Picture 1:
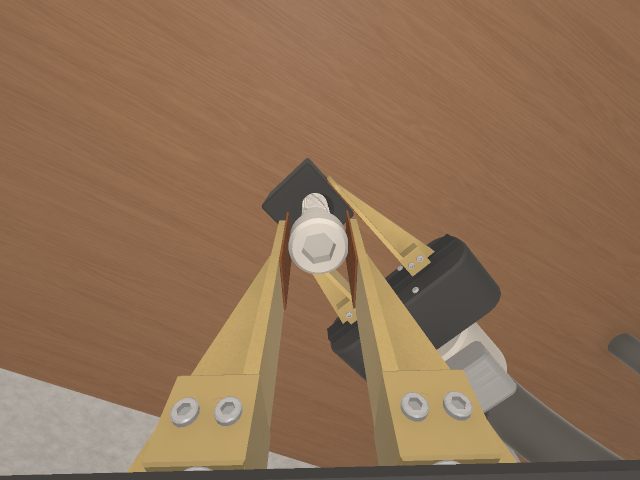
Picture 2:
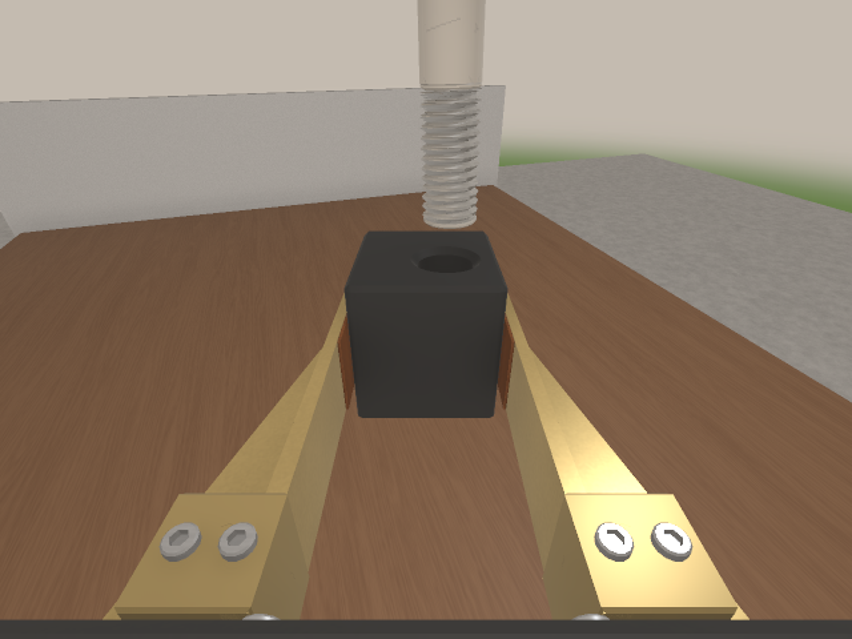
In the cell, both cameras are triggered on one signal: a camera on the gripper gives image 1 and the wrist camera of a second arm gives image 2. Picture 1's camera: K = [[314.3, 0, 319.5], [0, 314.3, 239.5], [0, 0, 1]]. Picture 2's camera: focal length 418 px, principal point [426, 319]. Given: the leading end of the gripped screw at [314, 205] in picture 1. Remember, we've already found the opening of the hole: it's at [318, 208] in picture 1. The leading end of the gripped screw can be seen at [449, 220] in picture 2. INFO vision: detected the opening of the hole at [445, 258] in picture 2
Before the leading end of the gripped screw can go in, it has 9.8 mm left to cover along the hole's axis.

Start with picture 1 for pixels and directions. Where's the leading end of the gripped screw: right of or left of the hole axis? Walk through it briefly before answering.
Tip at [314, 205], hole at [318, 208]
Gap along the axis ≈ 9.8 mm
Pushed straight in, it lands at [314, 202]
Its miss has a component of 4.0 px left
Scale that way ≈ 1.54 px/mm
Offset = 4.0 / 1.54 = 2.6 mm
Answer: left
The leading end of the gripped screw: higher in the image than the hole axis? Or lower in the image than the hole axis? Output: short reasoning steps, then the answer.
Tip at [314, 205], hole at [318, 208]
Gap along the axis ≈ 9.8 mm
Pushed straight in, it lands at [314, 202]
Its miss has a component of 6.9 px up in the image
Scale that way ≈ 1.51 px/mm
Offset = 6.9 / 1.51 = 4.6 mm
Answer: higher
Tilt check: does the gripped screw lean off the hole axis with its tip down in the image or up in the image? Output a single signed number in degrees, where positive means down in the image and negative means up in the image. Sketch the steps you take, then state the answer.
Tip at [314, 205]
50 mm back along its center line: [317, 231]
If it were straight, that would be at [317, 228]
The difference has a component of 3.3 px down in the image
At about 2.05 px/mm, that's 3.3 / 2.05 = 1.6 mm
Its rear end leans asin(1.6 / 50) = 2° that way, so its tip points up in the image
Answer: -2
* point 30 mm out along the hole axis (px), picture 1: [320, 220]
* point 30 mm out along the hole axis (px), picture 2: [448, 149]
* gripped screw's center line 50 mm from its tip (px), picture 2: [451, 7]
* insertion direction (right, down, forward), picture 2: [0.00, 0.86, 0.50]
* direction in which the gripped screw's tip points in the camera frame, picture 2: [0.02, 0.85, 0.52]
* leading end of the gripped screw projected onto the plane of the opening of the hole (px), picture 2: [448, 252]
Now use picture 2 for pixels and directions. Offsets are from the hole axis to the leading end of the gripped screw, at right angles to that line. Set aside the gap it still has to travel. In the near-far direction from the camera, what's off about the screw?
It's too far from the camera.
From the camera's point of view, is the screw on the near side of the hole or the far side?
The far side.
